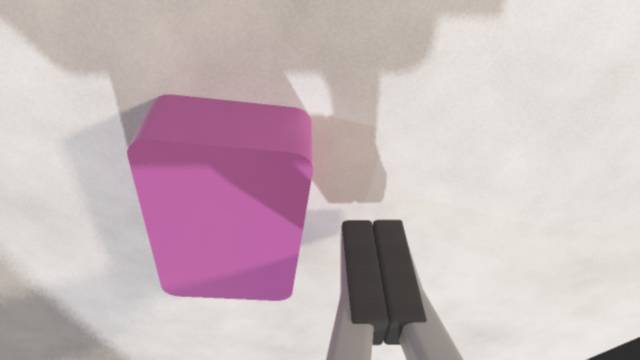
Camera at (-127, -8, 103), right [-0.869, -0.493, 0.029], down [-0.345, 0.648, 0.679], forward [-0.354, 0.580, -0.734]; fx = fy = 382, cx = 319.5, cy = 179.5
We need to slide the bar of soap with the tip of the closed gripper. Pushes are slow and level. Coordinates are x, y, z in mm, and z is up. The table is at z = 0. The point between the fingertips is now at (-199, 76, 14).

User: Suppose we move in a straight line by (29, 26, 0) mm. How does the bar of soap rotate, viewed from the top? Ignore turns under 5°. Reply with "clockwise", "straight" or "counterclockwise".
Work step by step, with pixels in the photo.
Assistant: The push goes from (370, 233) to (269, 249).
In the photo, it goes mostly left.
The center of mass is at (230, 212). Projected to the push's height, it's at (229, 218).
The push's line passes below the center of mass.
Pushing left, below the center of mass, turns it clockwise.
Answer: clockwise

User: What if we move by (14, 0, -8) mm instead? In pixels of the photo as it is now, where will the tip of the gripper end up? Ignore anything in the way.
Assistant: (335, 205)

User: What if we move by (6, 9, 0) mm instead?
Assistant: (342, 242)

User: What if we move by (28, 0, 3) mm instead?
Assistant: (303, 215)

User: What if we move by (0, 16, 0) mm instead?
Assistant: (347, 255)

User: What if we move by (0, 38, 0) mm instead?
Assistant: (319, 284)

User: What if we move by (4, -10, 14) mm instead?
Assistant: (383, 246)
